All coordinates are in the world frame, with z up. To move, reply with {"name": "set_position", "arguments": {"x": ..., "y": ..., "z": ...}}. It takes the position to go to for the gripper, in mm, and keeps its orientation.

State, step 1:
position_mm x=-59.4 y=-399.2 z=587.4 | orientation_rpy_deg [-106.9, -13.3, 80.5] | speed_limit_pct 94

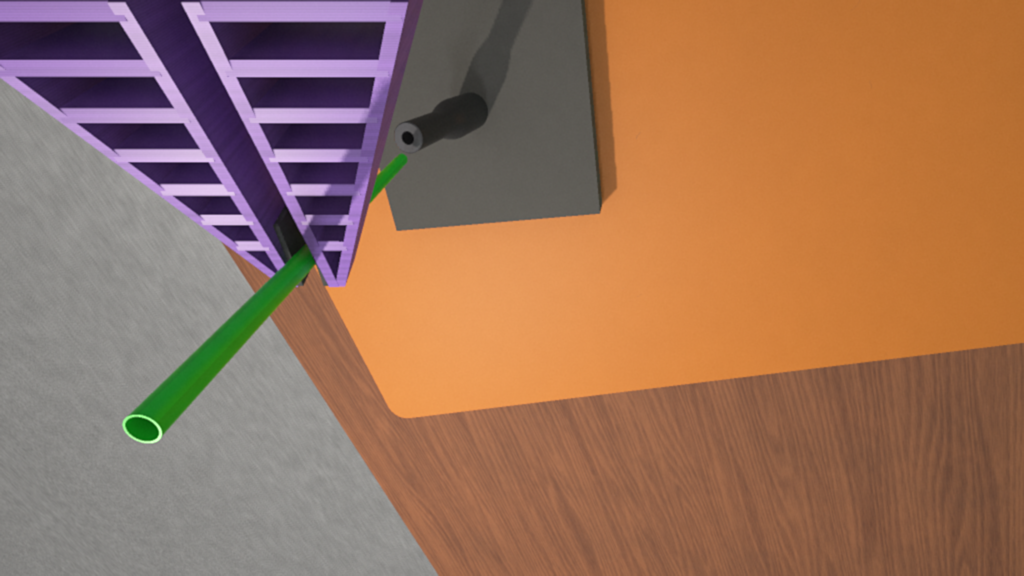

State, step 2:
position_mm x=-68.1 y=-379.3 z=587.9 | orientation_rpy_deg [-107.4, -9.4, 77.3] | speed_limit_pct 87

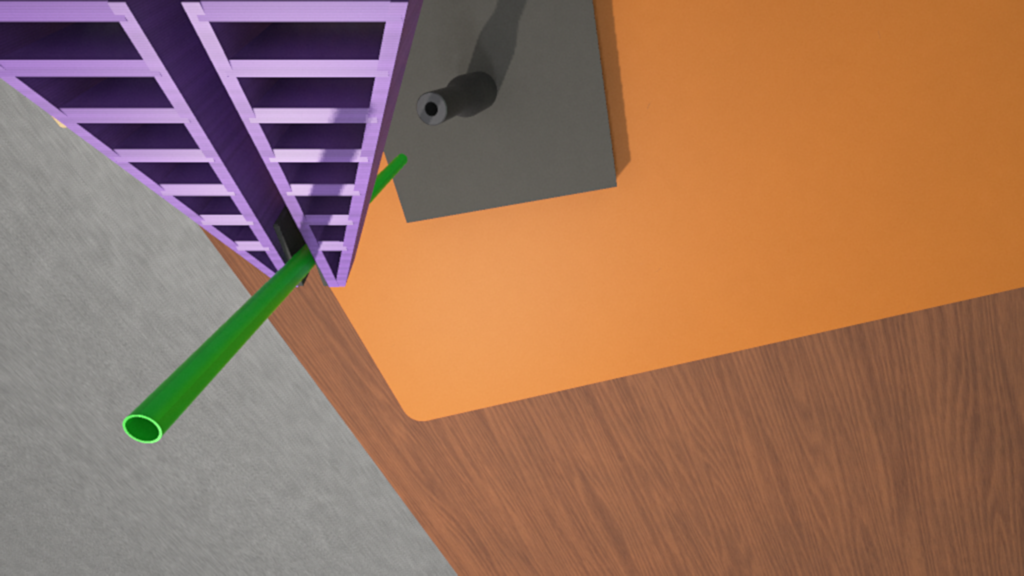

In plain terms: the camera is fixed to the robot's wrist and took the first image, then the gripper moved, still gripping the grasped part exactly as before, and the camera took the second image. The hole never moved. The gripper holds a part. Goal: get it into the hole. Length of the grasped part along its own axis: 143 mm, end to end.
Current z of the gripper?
587.9
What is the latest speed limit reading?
87%
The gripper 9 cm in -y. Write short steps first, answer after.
Now at x=-68.1 y=-379.3 z=587.9
Move by x=0.0 y=-90.0 z=0.0
x: -68.1 + 0.0 = -68.1
y: -379.3 - 90.0 = -469.3
z: 587.9 + 0.0 = 587.9
Answer: {"name": "set_position", "arguments": {"x": -68.1, "y": -469.3, "z": 587.9}}
